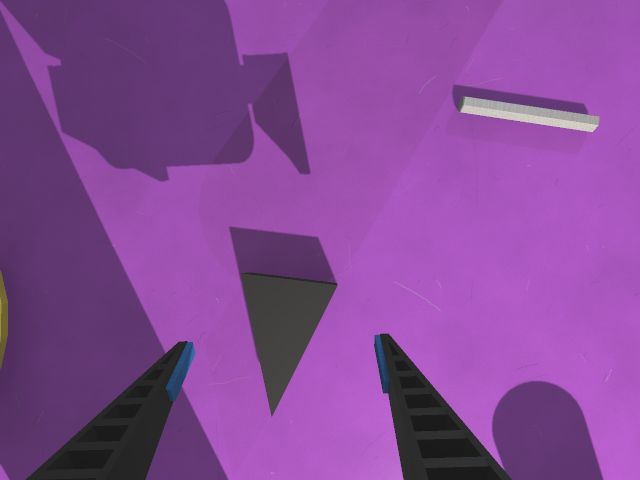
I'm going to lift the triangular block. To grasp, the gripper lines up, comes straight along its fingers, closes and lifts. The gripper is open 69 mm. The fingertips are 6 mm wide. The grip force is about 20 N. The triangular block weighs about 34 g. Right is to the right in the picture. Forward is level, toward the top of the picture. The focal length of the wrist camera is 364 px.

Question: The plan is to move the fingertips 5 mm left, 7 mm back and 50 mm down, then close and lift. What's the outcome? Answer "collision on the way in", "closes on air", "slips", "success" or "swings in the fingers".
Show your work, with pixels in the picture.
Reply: Open fingertips: (219, 339) and (352, 334)
Their height above the table: 17 mm
Way in: clear.
The fingers overlap it by 8 mm from their tips.
Width at the pads: 29 mm
Once gripped, the pads press on it about 20° from head-on.
Weight: about 34 g
Center of mass: (285, 321)
The pads can hold that.
Answer: success

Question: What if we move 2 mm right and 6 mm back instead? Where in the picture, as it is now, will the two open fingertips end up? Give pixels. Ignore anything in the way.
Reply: (198, 362) and (378, 355)

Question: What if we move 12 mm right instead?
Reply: (224, 347) and (404, 340)

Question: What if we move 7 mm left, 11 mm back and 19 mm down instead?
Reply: (194, 363) and (353, 357)
